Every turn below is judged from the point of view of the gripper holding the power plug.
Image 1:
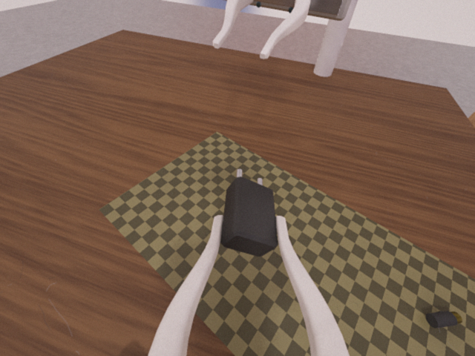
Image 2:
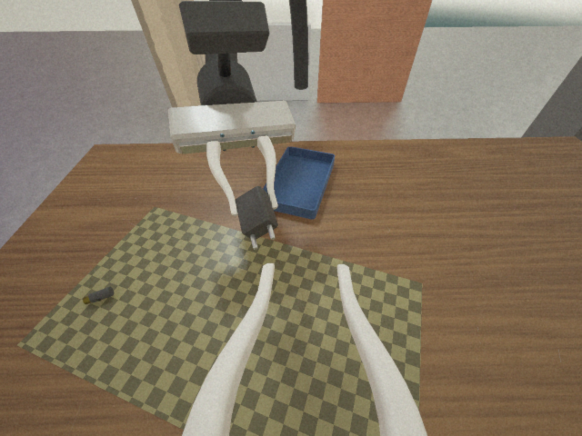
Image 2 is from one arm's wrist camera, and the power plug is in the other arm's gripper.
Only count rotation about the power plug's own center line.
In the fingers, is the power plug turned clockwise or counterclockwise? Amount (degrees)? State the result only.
32 deg clockwise
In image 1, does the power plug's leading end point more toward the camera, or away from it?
away
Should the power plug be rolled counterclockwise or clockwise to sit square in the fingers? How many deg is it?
32 deg counterclockwise
